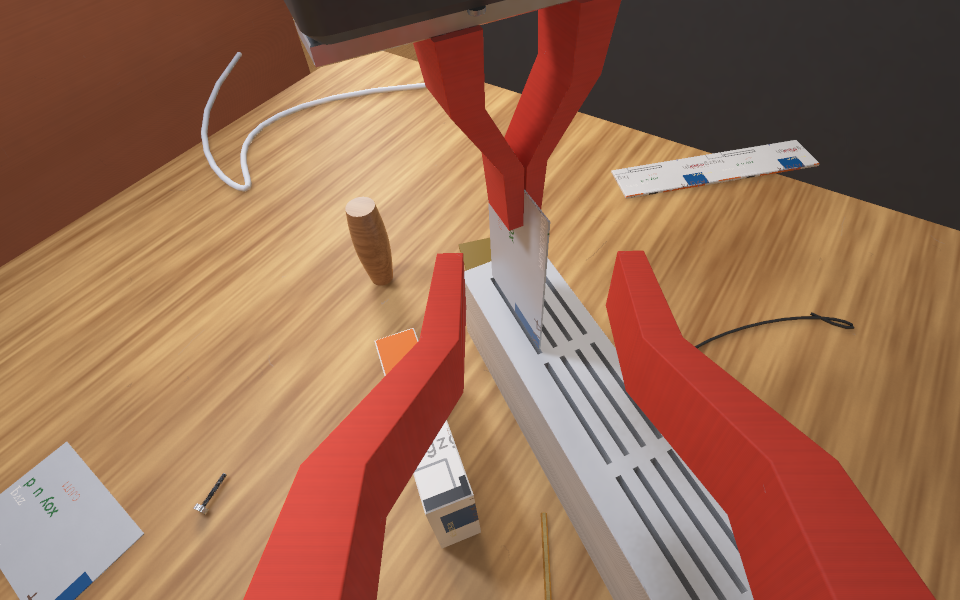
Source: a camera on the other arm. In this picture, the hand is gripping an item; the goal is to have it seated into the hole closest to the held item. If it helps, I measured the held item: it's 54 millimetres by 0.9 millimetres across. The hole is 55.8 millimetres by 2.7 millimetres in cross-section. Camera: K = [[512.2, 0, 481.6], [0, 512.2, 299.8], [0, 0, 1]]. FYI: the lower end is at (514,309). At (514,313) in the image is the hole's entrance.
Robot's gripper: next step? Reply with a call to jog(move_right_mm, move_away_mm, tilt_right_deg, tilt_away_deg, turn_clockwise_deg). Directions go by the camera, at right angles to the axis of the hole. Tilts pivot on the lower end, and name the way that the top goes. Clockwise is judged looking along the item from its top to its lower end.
jog(-0.1, 0.1, 0, 0, 0)
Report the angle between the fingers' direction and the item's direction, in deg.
0.6 degrees
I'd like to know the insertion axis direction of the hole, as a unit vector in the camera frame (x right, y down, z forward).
[0.05, 0.61, 0.79]
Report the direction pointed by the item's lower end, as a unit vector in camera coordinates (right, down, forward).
[0.05, 0.61, 0.79]
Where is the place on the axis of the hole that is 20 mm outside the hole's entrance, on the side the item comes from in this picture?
(514,289)
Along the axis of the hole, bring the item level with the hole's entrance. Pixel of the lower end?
(514,313)
